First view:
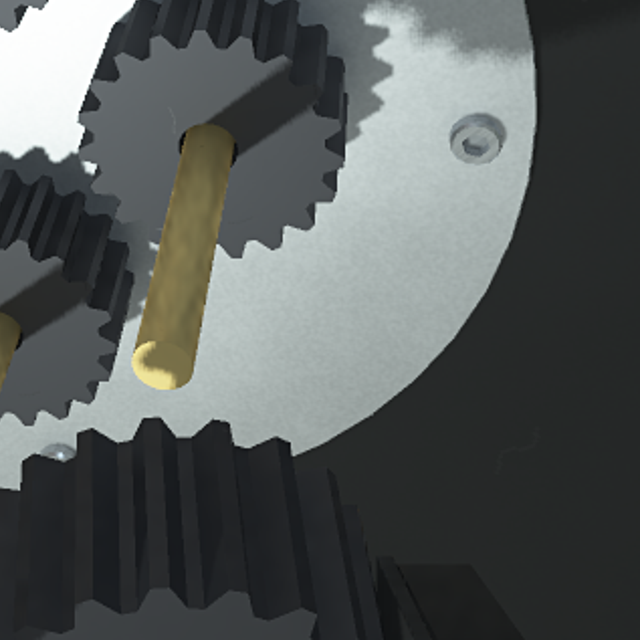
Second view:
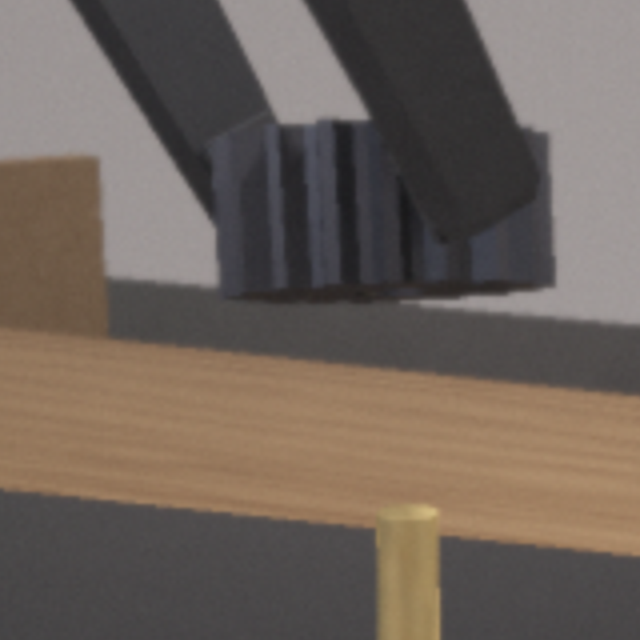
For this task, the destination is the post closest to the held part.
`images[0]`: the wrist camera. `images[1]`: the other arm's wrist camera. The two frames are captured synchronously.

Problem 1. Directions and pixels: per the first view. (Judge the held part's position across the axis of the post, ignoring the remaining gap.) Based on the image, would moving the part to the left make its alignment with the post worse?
No
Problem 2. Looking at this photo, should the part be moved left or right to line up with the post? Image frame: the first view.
It should be moved left.
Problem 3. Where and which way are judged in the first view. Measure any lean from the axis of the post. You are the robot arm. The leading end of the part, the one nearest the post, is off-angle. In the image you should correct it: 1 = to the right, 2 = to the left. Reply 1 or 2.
1
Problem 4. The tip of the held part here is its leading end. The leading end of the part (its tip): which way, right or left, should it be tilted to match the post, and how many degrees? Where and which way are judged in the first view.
Right, 11.5°
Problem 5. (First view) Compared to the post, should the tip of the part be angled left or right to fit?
Right.
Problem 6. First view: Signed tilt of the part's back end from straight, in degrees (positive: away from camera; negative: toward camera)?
+2.5°
